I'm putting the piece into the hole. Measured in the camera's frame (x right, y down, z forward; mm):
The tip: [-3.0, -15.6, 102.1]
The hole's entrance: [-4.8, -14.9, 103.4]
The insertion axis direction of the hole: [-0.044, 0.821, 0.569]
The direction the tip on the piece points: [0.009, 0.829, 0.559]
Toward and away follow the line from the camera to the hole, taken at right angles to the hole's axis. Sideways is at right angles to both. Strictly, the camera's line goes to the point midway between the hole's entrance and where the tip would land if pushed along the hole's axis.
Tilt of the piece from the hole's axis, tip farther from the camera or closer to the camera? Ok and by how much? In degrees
Closer, 1 deg
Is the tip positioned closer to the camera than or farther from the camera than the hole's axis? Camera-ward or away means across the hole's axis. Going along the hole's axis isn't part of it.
Closer
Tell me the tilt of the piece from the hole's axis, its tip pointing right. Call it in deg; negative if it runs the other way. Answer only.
3
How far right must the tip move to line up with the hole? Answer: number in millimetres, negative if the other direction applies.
-1.7
